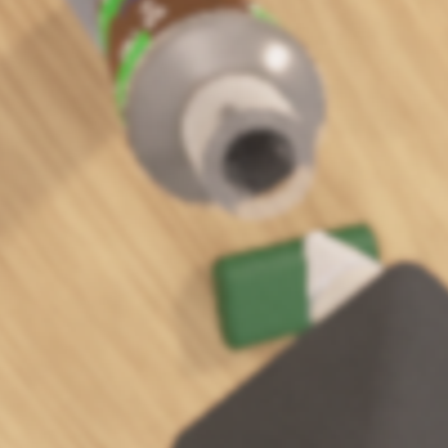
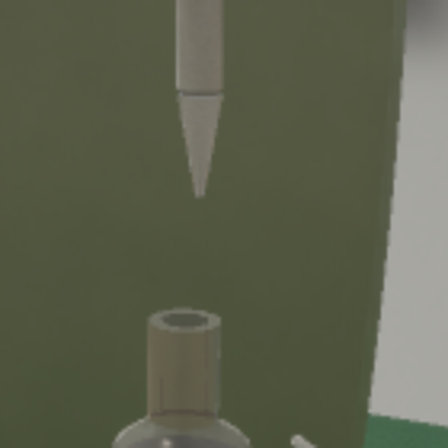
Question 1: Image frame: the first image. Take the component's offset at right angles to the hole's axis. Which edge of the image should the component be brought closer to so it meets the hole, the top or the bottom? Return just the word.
top
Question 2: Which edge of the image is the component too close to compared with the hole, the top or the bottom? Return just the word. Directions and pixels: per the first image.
bottom
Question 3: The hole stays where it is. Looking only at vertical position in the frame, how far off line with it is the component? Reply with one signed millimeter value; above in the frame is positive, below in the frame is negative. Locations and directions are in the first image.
-1.6 mm
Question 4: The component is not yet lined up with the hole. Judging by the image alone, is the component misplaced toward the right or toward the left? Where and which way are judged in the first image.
Toward the right
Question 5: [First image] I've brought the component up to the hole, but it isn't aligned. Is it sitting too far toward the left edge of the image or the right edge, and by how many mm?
The right edge, 1.6 mm
